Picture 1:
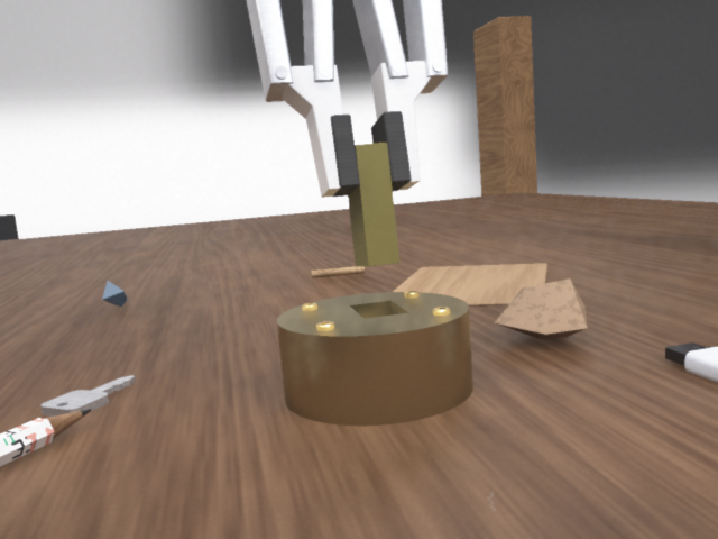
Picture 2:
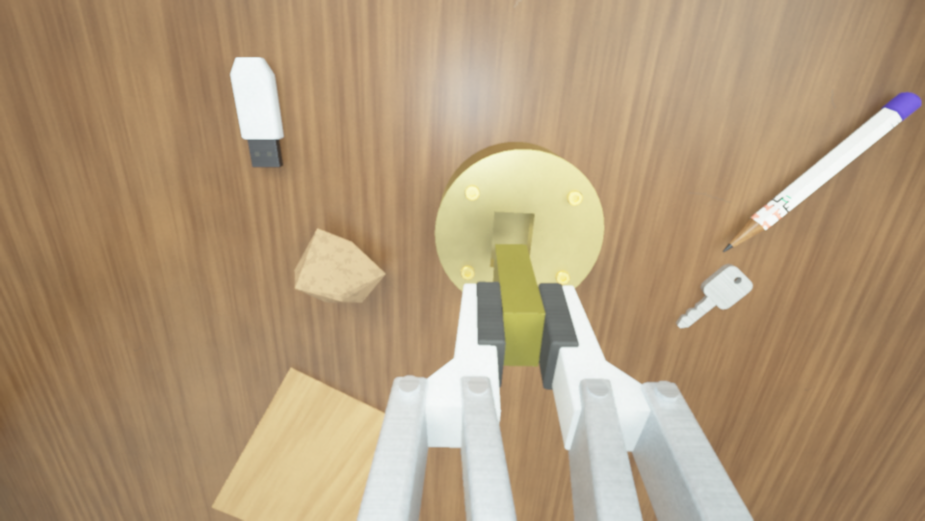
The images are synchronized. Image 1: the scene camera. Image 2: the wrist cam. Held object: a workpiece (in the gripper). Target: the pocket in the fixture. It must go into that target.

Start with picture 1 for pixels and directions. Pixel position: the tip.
(377, 264)
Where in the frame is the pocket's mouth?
(378, 309)
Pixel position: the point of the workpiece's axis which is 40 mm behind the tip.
(364, 153)
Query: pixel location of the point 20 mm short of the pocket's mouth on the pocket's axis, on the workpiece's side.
(373, 253)
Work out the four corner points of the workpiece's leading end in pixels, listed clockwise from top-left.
(355, 266), (384, 262), (400, 262), (368, 266)
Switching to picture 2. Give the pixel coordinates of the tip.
(508, 267)
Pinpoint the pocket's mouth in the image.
(511, 241)
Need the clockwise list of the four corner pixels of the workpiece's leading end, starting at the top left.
(495, 243), (526, 244), (522, 289), (492, 288)
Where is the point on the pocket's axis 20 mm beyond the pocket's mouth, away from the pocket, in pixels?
(517, 259)
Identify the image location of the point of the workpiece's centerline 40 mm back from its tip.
(520, 336)
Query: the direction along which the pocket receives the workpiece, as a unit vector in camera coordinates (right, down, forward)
[0.01, -0.37, 0.93]
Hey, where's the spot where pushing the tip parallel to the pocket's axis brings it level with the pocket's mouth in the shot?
(505, 252)
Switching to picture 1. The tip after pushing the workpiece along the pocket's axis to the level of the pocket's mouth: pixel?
(380, 305)
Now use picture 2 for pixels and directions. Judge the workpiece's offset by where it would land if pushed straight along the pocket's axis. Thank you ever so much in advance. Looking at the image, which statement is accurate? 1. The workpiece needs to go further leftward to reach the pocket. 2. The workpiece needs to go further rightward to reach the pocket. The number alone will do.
2
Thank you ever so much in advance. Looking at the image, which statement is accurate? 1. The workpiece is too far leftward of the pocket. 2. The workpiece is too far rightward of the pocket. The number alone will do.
1
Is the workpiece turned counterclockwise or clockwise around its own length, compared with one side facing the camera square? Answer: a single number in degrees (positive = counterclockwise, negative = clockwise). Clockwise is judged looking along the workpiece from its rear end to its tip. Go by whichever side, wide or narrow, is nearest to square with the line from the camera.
-12.1
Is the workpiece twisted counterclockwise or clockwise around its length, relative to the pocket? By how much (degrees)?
counterclockwise, 2.0 degrees
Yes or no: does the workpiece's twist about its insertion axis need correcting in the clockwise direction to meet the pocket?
Yes
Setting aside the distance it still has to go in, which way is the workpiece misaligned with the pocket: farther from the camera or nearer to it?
Farther
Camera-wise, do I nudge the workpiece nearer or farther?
nearer
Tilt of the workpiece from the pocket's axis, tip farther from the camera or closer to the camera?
closer
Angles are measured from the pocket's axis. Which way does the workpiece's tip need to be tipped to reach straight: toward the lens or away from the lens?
Away from the lens, by 6.6°.
